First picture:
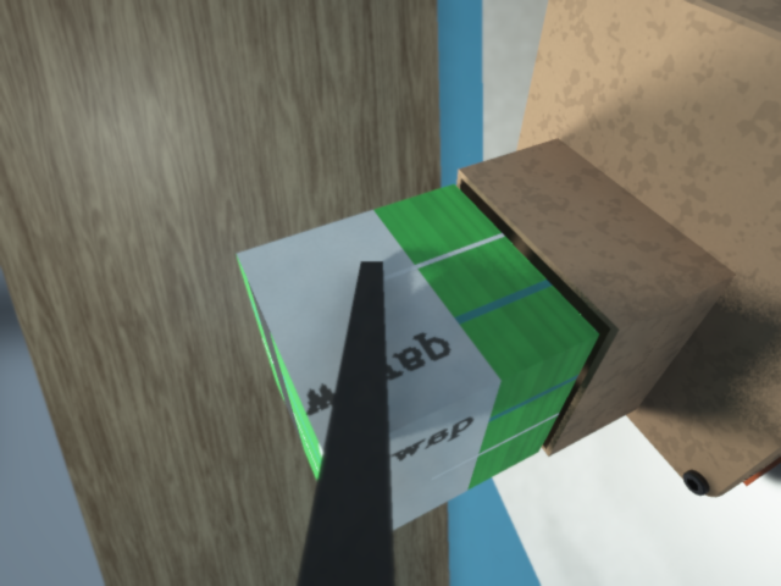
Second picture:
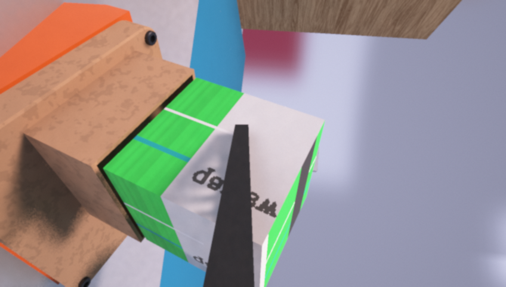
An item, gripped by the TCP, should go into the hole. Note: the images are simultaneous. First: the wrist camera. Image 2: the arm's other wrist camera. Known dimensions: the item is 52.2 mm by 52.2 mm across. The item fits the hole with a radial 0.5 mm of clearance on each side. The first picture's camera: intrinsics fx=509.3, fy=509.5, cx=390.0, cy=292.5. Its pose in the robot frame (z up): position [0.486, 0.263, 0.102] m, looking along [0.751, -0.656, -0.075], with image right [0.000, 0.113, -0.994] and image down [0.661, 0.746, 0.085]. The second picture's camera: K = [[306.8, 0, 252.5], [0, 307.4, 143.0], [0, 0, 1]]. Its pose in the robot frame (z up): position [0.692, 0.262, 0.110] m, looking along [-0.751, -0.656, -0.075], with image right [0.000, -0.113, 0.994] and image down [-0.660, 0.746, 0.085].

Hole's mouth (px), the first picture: (505, 318)
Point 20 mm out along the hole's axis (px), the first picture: (438, 346)
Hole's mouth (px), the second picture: (166, 158)
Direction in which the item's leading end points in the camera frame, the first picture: [0.89, -0.34, 0.30]

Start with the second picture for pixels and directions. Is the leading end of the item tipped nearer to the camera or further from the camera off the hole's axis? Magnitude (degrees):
0 degrees
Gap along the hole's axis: 2.3 mm
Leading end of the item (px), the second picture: (170, 161)
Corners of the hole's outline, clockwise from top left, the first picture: (461, 177), (610, 328), (546, 449), (444, 311)
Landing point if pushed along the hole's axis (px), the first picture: (505, 319)
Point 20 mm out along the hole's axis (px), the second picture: (205, 176)
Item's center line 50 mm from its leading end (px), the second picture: (277, 208)
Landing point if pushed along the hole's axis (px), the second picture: (166, 159)
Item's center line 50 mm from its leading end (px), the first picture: (316, 400)
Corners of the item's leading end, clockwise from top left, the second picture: (102, 168), (196, 77), (209, 156), (146, 239)
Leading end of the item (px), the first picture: (498, 322)

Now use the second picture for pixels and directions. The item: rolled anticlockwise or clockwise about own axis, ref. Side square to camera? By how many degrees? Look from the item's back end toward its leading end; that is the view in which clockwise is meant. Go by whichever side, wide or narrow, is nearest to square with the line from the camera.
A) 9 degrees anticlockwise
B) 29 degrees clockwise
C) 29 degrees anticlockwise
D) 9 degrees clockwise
B
